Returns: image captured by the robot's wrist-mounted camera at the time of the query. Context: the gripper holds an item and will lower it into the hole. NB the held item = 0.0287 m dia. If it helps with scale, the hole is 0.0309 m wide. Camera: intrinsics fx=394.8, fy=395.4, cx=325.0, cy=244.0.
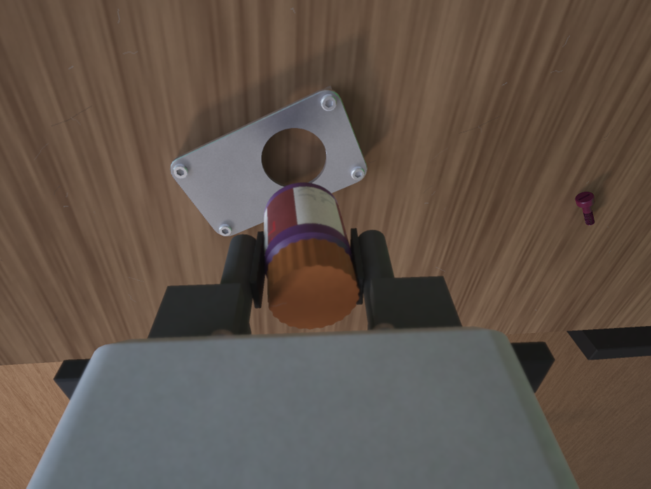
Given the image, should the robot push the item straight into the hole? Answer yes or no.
Yes. It's lined up and straight, so push it straight in.
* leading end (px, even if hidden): x=301, y=212
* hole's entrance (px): x=294, y=159
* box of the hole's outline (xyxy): [261, 128, 326, 188]
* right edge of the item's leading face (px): x=333, y=208
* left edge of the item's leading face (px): x=270, y=216
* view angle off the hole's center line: 27 deg
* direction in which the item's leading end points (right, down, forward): [-0.13, -0.63, 0.77]
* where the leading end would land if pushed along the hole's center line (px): x=294, y=159
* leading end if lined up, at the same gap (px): x=301, y=212
